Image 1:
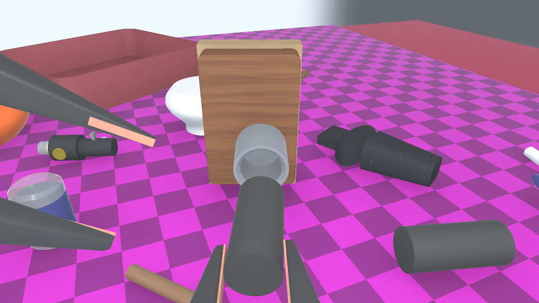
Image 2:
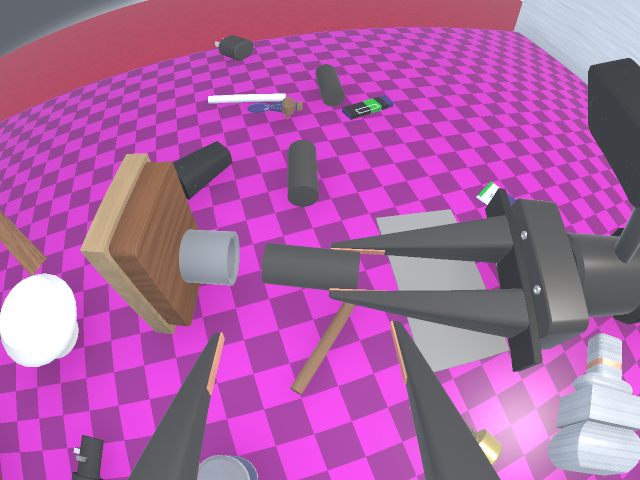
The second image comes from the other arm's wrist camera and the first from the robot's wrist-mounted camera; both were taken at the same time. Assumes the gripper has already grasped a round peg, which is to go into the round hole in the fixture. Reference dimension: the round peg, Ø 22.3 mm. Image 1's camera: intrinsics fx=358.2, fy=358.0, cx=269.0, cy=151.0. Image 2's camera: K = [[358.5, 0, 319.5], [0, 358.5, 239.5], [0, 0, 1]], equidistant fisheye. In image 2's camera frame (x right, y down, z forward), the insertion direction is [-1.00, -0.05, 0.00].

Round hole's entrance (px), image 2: (233, 258)
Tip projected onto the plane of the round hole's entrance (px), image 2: (234, 261)
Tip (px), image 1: (261, 195)
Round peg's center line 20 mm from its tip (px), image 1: (258, 222)
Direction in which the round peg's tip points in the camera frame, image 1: [0.04, -0.49, 0.87]
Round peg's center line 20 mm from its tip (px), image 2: (302, 266)
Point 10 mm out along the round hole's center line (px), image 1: (261, 181)
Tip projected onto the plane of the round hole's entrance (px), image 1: (261, 174)

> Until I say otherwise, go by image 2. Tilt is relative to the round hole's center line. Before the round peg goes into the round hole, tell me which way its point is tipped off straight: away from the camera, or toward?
Away

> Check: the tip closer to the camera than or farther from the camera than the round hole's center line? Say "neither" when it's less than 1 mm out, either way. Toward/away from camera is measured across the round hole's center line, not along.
Farther
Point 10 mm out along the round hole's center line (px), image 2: (251, 259)
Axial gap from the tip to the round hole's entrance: 17.8 mm

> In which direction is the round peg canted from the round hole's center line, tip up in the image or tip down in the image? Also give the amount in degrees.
3° up
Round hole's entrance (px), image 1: (261, 170)
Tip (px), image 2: (266, 263)

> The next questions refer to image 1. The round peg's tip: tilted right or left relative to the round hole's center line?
Right

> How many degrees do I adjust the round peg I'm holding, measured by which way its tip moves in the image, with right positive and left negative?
-4°
